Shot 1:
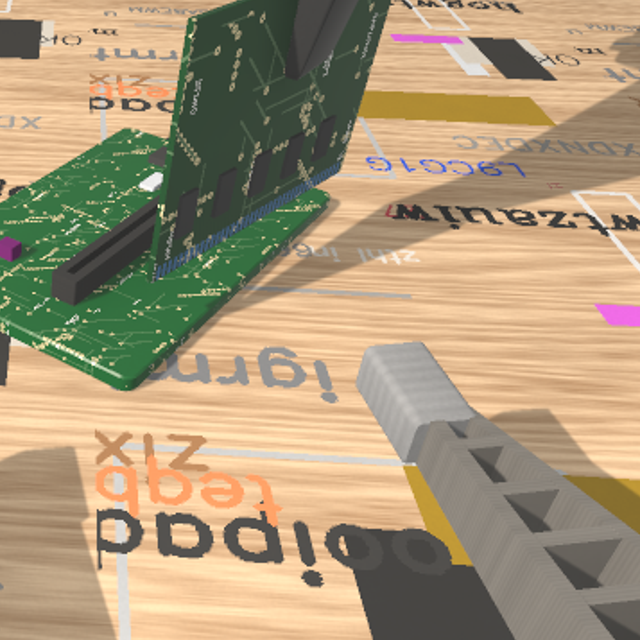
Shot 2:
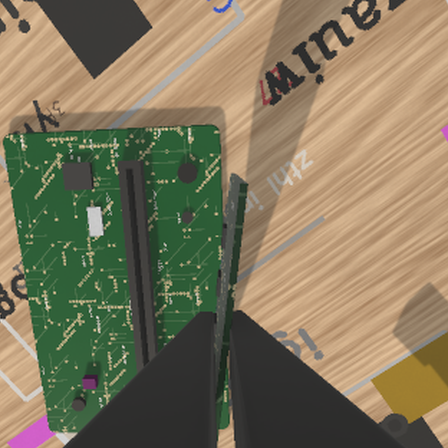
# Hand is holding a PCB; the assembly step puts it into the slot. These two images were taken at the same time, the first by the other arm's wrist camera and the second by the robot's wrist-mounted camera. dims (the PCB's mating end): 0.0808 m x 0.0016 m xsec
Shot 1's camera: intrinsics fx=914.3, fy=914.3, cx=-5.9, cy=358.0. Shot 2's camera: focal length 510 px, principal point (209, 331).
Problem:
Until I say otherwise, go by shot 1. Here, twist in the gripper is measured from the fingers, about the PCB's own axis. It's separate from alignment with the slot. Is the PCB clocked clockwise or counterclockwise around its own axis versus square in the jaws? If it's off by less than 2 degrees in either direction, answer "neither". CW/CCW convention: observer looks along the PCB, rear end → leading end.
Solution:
clockwise
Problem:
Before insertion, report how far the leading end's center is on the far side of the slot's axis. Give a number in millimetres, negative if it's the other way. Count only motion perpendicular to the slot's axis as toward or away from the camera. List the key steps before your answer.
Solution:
Shot 1: leading end at (252, 221), slot at (157, 208)
Shot 2: leading end at (219, 300), slot at (140, 292)
Let g be the gap along the axis, d the offset away from shot 1's camera, and s the offset to the right in shot 1
s ≈ 24.4 mm
In shot 1 it looks -0.4 mm out along the axis: 0.88 g + 0.48 d - 0.03 s = -0.4
In shot 2 it looks 23.4 mm across the axis (right is positive): -0.86 d + 0.51 s = 23.4
Solving: g = 7.3 mm, d = -12.7 mm
Answer: -12.7
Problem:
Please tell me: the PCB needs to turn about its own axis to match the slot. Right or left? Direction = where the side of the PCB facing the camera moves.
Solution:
right
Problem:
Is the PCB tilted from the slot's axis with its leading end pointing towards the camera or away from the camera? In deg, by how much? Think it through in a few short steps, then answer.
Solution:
Leading end at (252, 221)
30 mm back along its center line: (279, 107)
If it were straight, that would be at (277, 106)
The difference has a component of 0.7 px towards the camera
At about 1.73 px/mm, that's 0.7 / 1.73 = 0.4 mm
Its rear end leans asin(0.4 / 30) = 1° that way, so its leading end points away from the camera
Answer: away, 1 degree
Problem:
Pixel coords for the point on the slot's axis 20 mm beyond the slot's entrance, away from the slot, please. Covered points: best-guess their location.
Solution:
(166, 139)
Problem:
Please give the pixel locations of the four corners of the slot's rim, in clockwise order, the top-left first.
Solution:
(69, 268), (222, 157), (229, 159), (76, 272)
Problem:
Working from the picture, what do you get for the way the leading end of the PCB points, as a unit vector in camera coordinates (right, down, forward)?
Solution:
[-0.03, 0.77, 0.64]
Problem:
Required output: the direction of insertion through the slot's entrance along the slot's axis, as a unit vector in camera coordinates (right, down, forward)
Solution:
[-0.01, 0.78, 0.63]
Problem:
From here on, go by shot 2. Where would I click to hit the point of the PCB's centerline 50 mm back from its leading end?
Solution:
(221, 356)
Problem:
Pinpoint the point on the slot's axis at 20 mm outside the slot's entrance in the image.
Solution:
(129, 308)
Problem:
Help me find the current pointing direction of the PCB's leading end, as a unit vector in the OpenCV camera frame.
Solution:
[0.01, -0.33, 0.94]
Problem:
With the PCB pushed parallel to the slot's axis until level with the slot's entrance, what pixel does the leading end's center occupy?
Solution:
(219, 294)
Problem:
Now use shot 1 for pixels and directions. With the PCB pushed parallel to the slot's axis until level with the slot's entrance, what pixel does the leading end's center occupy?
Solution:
(246, 246)
